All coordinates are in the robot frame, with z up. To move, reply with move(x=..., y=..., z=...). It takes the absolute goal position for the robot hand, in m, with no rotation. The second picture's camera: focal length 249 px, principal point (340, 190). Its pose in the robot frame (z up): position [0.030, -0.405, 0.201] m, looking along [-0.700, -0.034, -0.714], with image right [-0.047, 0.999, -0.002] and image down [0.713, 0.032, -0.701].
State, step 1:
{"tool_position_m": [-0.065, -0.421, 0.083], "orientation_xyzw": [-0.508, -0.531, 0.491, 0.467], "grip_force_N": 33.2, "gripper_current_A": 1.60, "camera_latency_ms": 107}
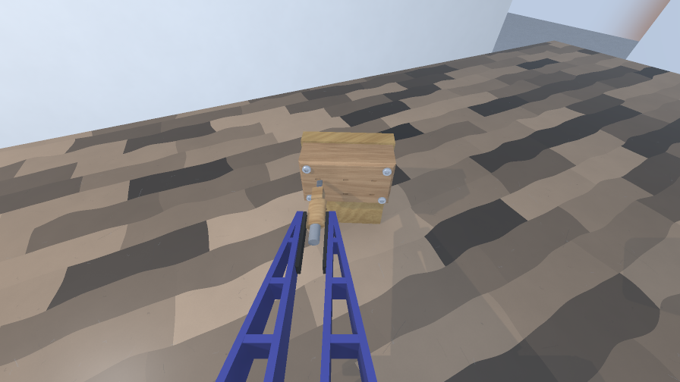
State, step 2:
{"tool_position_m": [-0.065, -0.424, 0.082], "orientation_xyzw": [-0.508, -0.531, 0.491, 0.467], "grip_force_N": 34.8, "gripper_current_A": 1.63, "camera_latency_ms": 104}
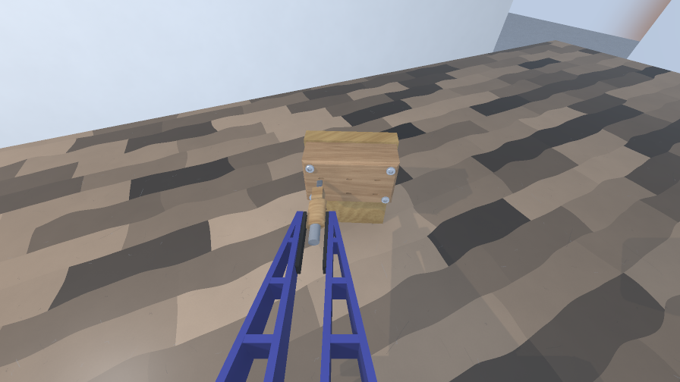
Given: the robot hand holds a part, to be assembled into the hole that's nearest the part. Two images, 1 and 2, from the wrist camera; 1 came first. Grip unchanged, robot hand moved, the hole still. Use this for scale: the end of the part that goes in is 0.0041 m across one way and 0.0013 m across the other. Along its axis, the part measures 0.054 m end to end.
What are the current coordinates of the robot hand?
[-0.065, -0.424, 0.082]
